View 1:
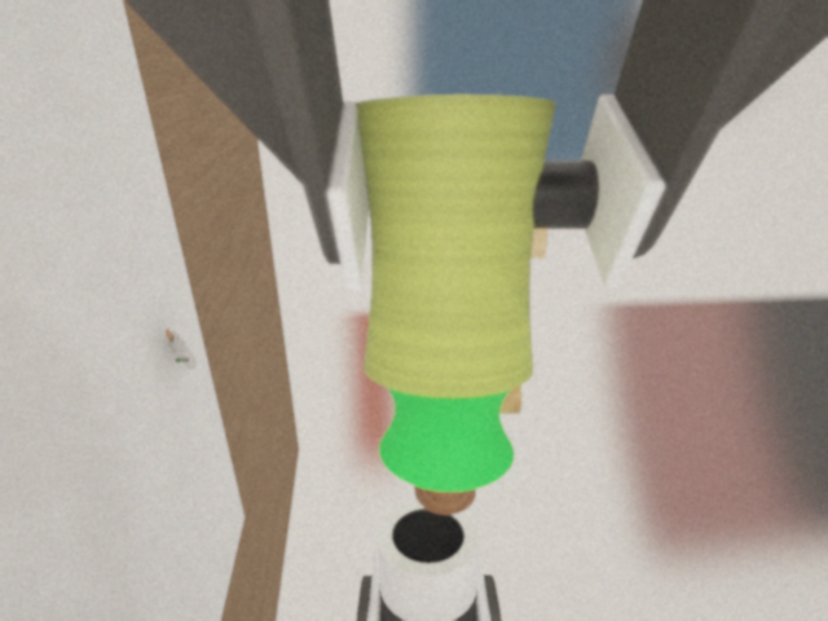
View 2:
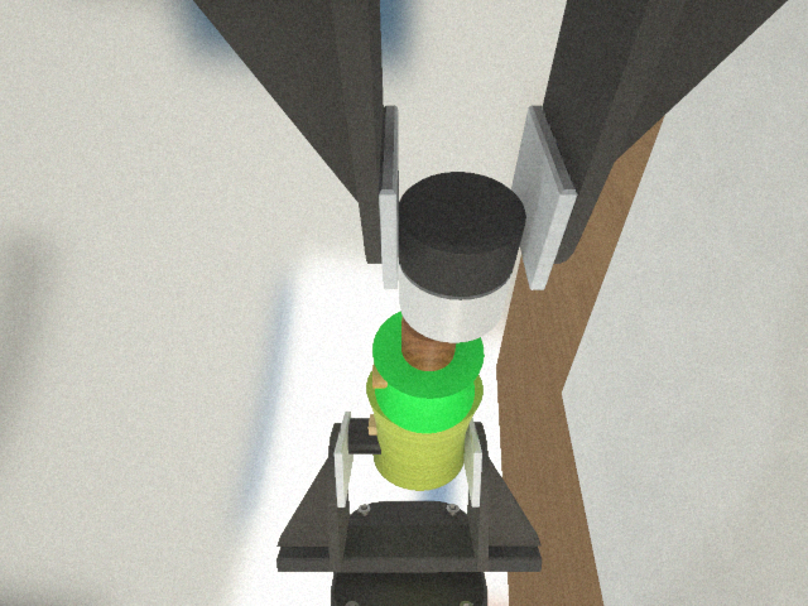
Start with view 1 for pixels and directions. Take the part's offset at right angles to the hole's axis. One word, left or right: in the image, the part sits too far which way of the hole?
right
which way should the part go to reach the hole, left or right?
left
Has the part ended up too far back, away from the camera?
Yes
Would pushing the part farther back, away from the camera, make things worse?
Yes
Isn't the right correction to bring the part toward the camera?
Yes
